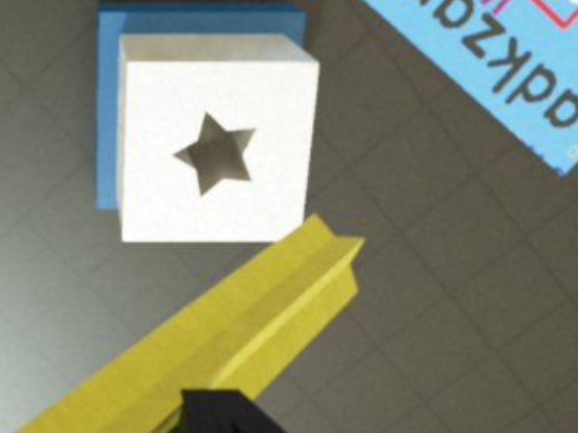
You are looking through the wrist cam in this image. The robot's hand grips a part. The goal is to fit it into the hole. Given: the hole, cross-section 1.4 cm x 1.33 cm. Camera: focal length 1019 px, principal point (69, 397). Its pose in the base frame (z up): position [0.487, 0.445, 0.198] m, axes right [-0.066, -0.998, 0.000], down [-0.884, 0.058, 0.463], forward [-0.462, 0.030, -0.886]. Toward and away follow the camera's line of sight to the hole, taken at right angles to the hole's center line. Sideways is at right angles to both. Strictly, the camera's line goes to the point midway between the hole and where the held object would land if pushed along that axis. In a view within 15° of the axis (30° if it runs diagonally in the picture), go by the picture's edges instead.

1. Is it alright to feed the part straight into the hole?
Not yet. Swing the part's back end 24° right and 19° away from the camera, pivoting on its leading end. Shift the part 6 mm left and 10 mm towards the camera. Then push it straight in.
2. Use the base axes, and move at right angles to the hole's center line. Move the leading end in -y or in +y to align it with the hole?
+y
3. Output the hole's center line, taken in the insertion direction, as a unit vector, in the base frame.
[0.00, 0.00, -1.00]
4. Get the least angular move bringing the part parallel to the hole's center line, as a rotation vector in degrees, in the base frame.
[30, -4, 0]
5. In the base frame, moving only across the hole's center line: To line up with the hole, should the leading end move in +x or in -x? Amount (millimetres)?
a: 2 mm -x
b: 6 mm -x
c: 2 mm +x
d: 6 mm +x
d
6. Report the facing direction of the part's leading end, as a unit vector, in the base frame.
[-0.07, -0.50, -0.86]
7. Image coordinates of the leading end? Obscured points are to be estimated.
(324, 258)
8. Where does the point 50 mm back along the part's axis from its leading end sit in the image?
(155, 403)
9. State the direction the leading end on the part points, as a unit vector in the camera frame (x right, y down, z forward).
[0.50, -0.37, 0.78]
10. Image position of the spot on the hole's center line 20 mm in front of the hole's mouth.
(236, 192)
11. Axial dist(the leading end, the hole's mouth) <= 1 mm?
No
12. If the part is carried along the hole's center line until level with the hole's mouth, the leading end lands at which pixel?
(280, 189)
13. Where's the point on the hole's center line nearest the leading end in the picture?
(249, 217)
